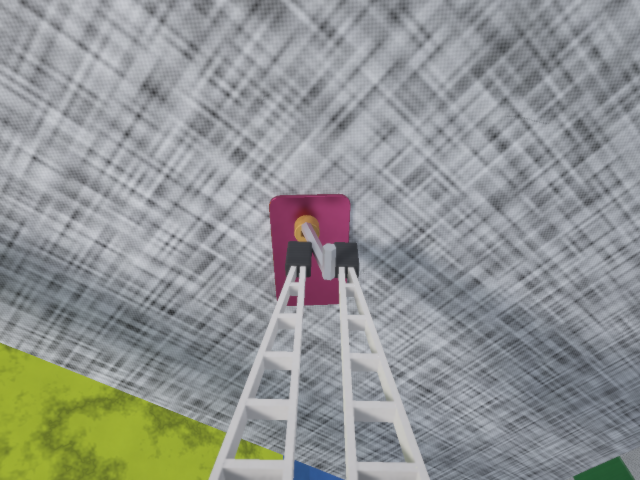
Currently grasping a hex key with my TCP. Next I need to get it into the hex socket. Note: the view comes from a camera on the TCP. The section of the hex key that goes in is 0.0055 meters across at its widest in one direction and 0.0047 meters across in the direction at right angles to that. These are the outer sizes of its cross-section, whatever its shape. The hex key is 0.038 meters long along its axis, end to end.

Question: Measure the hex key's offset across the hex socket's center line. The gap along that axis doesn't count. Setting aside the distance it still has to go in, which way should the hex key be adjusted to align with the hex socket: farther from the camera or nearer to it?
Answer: Farther

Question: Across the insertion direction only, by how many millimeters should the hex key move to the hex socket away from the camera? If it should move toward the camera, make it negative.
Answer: +5 mm

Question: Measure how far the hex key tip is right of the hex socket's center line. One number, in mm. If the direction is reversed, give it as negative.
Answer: 0

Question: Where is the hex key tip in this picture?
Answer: [305, 226]

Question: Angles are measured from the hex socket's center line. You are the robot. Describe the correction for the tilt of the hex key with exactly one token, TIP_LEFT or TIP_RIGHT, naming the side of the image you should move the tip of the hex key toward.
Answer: TIP_RIGHT

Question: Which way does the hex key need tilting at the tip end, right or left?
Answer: Right

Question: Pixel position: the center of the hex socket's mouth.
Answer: [307, 234]

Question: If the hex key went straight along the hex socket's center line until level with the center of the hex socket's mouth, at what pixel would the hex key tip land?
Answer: [305, 225]

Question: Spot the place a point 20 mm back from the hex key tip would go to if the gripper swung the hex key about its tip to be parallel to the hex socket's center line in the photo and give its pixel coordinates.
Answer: [306, 250]

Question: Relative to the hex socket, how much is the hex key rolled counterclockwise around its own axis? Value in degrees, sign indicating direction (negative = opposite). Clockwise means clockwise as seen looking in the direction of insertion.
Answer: -1

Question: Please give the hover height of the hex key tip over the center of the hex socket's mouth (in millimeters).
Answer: 1

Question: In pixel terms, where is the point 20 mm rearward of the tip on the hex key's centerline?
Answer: [317, 250]

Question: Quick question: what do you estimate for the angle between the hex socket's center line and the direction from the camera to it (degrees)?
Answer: 34

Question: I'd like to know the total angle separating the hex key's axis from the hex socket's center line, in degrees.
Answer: 14
